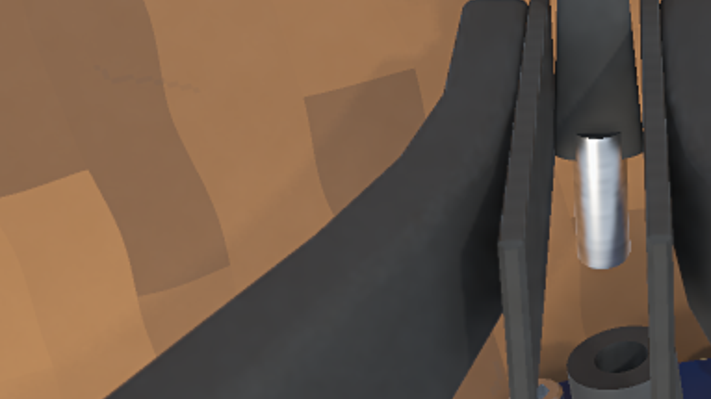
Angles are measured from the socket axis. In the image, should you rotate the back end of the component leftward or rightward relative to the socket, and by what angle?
Leftward, 6°
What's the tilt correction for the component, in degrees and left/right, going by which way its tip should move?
6° right
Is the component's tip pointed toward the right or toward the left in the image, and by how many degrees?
Toward the left, 6°
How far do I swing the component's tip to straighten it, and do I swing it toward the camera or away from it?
9°, toward the camera
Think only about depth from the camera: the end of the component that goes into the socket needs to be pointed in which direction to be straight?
Toward the camera
